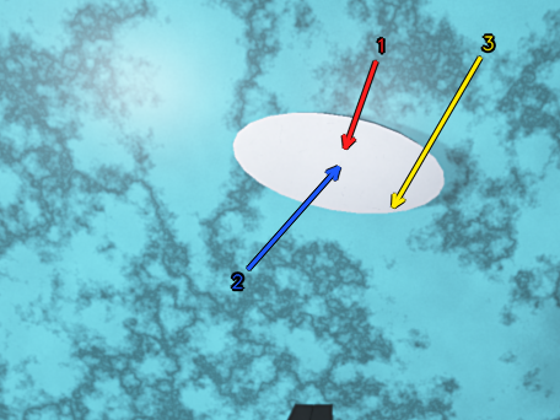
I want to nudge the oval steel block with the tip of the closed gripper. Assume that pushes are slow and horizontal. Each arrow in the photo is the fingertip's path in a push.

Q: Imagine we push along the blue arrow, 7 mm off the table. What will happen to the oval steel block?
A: It slides along with almost no turn.
